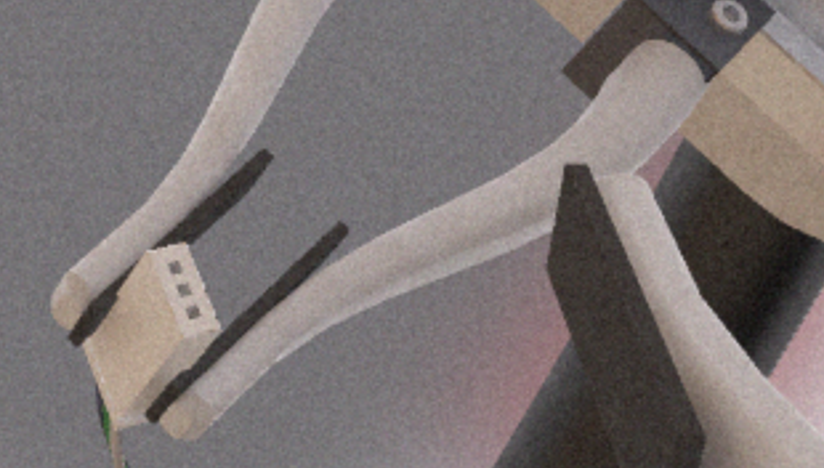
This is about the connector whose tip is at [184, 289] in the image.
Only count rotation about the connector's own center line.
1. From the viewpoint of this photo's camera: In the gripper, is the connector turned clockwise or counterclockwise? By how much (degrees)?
clockwise, 26°
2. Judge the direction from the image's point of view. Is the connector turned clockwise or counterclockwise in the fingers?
clockwise
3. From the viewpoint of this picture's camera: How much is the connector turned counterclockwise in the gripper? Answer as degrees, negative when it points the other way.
-26
